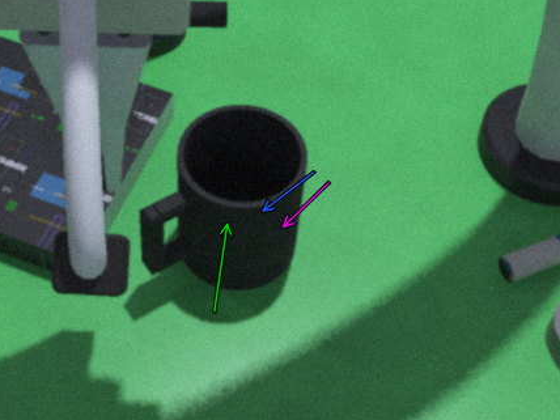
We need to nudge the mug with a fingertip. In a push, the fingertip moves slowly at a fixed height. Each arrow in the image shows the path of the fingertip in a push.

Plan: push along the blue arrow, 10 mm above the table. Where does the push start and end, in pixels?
From (314, 172) to (263, 210)

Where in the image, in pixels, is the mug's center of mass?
(230, 209)

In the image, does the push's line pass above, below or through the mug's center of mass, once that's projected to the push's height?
Through it

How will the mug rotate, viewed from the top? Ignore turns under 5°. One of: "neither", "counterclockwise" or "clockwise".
neither
